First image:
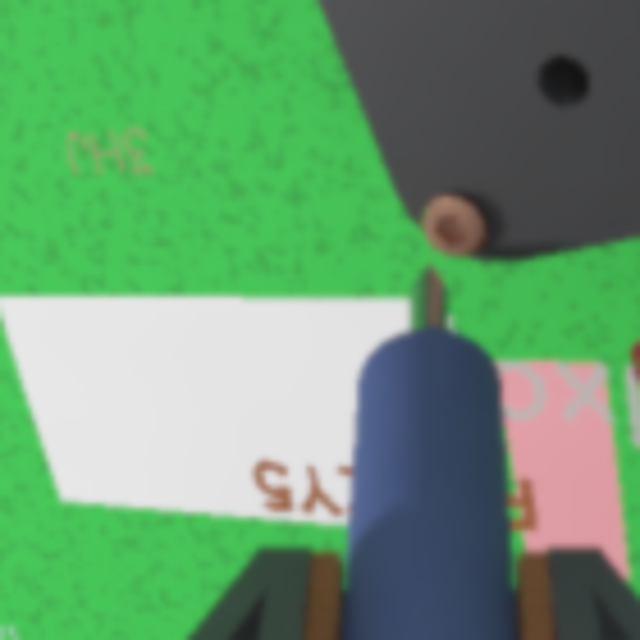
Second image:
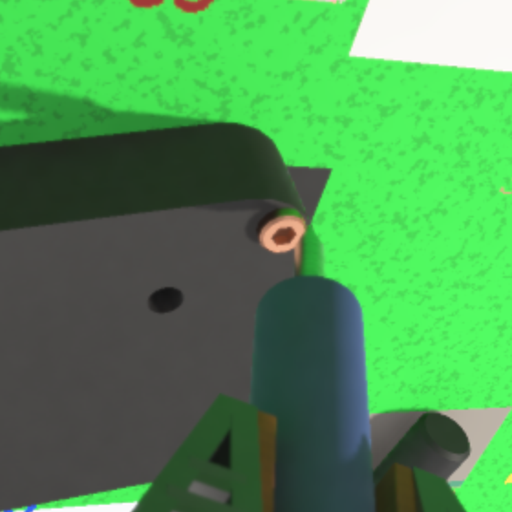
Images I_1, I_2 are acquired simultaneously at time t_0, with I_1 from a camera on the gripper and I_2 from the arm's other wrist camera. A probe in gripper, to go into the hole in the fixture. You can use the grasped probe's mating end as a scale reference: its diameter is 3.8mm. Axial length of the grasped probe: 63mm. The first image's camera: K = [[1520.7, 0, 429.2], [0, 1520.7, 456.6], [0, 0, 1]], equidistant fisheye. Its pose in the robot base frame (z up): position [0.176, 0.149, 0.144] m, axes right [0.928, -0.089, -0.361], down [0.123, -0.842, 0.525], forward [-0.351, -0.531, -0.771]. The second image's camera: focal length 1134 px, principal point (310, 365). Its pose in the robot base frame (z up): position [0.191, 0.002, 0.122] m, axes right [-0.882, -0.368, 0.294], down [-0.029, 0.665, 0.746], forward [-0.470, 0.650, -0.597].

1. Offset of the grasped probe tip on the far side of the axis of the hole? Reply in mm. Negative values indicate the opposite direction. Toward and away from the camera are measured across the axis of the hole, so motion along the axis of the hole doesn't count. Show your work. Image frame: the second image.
The second image: tip at (309, 226), hole at (165, 300)
The first image: tip at (429, 264), hole at (563, 81)
Let g be the gap along the axis, d the offset away from the second image's camera, and s the offset to the right in the second image
s ≈ 21.5 mm
In the second image it looks -3.9 mm out along the axis: 0.74 g + 0.67 d - 0.06 s = -3.9
In the first image it looks 2.3 mm across the axis (right is positive): -0.97 d - 0.24 s = 2.3
Solving: g = 3.4 mm, d = -7.7 mm
=> -7.7
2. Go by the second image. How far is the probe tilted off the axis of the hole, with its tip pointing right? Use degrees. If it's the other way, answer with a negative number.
14
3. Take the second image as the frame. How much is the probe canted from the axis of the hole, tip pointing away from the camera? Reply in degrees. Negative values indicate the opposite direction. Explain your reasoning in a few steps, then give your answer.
If it were straight, the probe would be seen about 47° from end-on
It's seen about 31° from end-on
Its back end leans 47 - 31 = 16° toward the camera, so its tip points away from the camera
=> 16
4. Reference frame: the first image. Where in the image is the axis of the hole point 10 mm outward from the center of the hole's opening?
(530, 118)
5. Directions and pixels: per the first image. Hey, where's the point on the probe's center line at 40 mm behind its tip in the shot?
(429, 532)
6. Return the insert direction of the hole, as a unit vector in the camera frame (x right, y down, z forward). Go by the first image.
[0.36, -0.52, 0.77]
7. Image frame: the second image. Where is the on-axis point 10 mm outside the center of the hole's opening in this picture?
(181, 354)
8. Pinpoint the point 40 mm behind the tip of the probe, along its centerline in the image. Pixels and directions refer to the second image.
(308, 428)
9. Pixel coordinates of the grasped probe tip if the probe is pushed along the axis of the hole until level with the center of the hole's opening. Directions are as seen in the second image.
(301, 209)
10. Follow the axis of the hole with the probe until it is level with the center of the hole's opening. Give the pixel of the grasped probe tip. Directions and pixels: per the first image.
(442, 249)
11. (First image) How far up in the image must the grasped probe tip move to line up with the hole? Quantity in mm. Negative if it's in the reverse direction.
19.5
